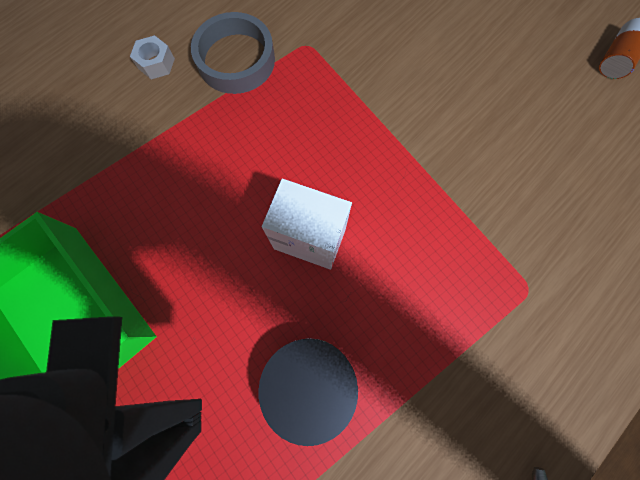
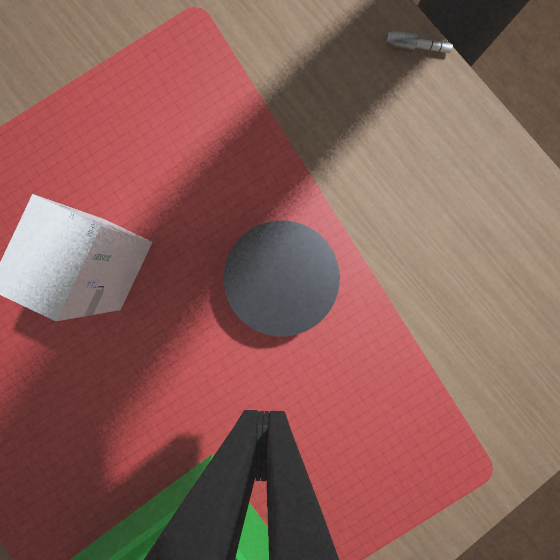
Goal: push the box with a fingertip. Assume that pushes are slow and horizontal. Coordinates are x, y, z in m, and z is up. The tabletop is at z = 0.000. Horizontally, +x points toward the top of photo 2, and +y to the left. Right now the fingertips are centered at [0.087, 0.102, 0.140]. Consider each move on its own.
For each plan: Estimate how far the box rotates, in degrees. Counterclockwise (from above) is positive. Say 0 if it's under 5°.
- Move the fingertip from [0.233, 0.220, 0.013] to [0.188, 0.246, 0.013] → 27
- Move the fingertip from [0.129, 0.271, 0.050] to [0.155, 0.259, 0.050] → -14
